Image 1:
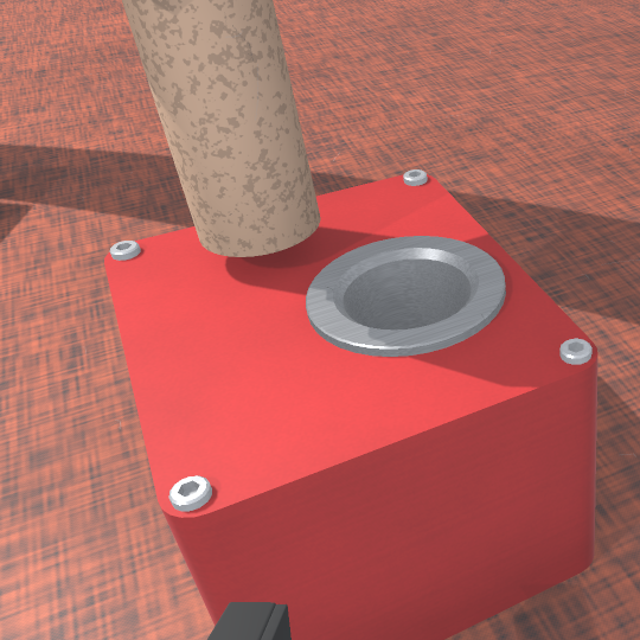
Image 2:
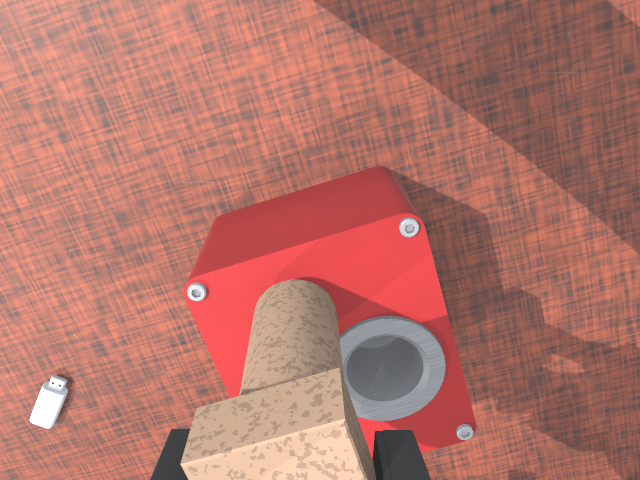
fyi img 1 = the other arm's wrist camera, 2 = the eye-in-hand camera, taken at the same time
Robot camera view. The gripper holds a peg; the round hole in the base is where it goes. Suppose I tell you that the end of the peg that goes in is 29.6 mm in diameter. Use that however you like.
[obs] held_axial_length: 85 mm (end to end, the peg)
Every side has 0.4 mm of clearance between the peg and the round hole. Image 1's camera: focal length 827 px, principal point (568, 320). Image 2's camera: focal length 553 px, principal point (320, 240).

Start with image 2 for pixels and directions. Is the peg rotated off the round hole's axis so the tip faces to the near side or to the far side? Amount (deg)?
Far side, 1°
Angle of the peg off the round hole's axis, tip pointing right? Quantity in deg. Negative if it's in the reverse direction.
0
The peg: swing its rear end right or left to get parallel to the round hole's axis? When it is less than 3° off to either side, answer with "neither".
neither
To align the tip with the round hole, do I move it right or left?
Right
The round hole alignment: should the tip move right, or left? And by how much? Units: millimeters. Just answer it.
Right, 30.7 mm
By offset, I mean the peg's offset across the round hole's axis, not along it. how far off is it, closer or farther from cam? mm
closer, 31.9 mm
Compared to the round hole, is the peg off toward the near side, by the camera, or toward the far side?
Toward the near side, 31.9 mm.
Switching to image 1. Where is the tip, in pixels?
(260, 226)
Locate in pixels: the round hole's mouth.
(406, 286)
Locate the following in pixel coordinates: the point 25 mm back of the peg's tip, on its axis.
(235, 133)
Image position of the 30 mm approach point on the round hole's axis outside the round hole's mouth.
(389, 171)
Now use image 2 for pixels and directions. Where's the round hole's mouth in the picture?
(385, 372)
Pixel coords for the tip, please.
(295, 317)
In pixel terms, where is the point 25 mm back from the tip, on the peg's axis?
(294, 355)
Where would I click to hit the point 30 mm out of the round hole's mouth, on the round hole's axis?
(398, 424)
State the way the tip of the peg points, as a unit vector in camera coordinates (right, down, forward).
[-0.03, -0.35, 0.94]
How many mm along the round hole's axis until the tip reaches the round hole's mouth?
5.0 mm
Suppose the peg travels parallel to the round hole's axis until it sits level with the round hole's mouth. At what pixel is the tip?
(295, 310)
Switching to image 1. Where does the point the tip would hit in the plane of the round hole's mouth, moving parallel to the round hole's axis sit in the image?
(265, 243)
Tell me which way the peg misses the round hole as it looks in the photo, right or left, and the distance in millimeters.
Left, 31.0 millimeters
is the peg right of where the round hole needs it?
no
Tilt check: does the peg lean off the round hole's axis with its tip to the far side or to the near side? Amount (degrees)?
Near side, 1°
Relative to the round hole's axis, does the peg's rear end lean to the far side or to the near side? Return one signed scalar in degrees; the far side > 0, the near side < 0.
1
